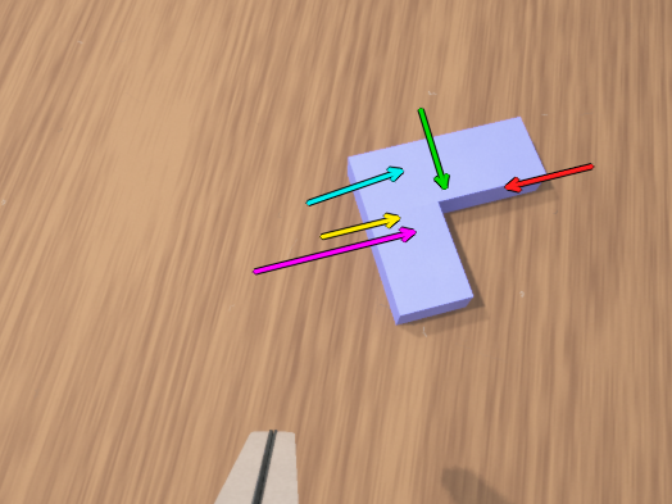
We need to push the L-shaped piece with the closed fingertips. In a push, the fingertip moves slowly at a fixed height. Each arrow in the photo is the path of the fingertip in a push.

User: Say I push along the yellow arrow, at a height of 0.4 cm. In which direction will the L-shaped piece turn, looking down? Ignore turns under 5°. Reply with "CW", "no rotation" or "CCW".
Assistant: no rotation
